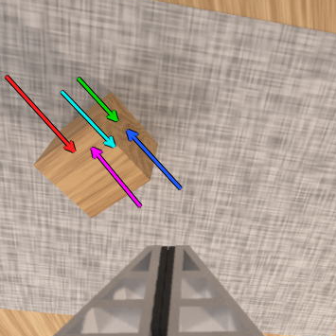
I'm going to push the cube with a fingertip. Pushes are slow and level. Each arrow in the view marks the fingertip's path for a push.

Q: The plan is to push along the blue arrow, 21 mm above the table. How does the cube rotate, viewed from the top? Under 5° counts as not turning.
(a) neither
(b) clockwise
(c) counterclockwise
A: c
